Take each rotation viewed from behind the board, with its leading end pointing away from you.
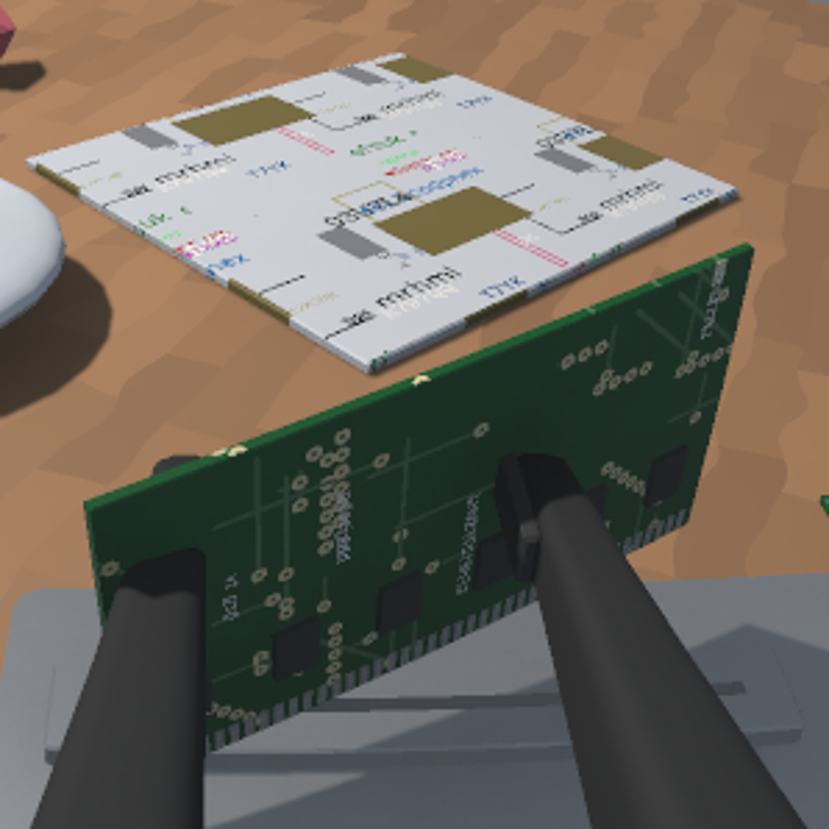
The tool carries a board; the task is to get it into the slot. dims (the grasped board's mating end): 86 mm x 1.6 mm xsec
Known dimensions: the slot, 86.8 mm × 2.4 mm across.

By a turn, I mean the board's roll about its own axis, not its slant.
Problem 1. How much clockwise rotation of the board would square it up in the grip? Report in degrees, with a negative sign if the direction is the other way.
27
